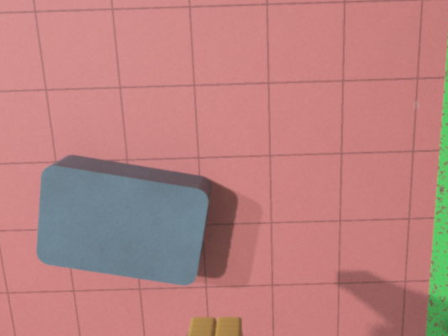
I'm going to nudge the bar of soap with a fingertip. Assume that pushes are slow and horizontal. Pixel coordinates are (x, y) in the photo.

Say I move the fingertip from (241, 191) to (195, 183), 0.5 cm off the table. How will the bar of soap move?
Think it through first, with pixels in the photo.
In the photo, it goes mostly left.
The center of mass is at (127, 219). Projected to the push's height, it's at (130, 214).
The push's line passes above the center of mass.
Pushing left, above the center of mass, turns it counterclockwise.
Answer: It slides, and turns counterclockwise by about 10° (seen from above).
